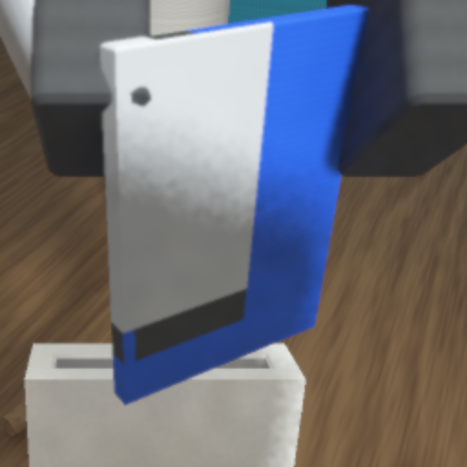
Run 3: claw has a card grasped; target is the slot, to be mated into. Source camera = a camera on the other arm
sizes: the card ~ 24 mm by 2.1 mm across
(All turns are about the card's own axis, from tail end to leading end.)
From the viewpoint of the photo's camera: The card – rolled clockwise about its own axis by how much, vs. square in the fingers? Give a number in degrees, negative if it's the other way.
-29
